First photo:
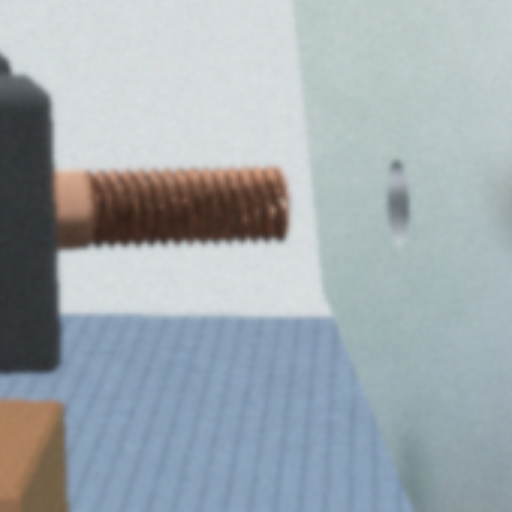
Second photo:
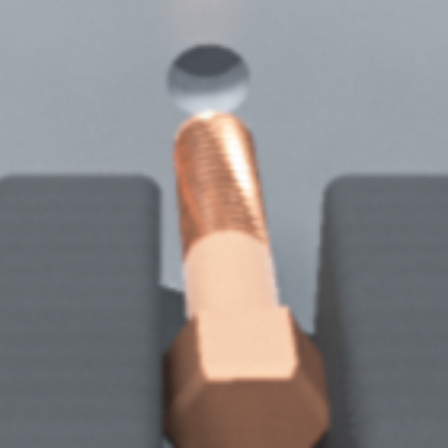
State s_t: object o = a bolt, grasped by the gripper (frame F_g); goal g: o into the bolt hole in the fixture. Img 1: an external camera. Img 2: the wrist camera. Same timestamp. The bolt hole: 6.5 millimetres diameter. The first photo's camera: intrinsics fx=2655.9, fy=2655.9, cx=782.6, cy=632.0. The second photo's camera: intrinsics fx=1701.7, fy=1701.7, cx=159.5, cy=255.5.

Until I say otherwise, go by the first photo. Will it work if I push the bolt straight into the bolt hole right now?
Yes. It's lined up and straight, so guide it straight in.
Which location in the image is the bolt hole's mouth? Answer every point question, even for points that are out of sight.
(397, 202)
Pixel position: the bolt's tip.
(281, 204)
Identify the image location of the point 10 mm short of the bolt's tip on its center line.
(147, 208)
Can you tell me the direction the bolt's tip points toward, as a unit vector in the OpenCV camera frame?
[0.90, -0.09, 0.42]
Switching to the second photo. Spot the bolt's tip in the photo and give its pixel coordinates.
(213, 144)
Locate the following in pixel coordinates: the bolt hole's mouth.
(208, 80)
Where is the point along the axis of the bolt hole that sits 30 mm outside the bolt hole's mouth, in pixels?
(223, 329)
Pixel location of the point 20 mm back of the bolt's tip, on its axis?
(234, 318)
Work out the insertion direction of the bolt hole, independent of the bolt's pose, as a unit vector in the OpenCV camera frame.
[-0.01, -0.60, 0.80]
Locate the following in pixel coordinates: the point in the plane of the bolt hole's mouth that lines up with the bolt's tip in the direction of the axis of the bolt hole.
(209, 80)
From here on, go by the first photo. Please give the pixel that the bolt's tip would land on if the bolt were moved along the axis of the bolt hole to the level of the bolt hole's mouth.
(398, 202)
